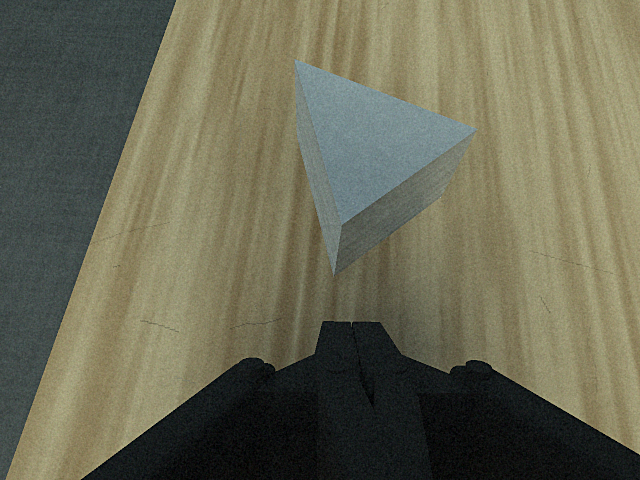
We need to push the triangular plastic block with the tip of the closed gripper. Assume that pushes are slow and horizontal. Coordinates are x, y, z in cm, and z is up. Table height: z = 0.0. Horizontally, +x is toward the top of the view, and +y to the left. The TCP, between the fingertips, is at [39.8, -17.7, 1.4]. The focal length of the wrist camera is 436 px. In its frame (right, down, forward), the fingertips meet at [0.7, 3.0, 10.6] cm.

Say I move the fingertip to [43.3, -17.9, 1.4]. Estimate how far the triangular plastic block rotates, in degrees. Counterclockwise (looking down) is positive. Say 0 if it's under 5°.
-9

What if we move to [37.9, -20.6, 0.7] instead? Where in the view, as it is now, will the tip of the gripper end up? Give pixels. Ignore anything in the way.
[471, 449]
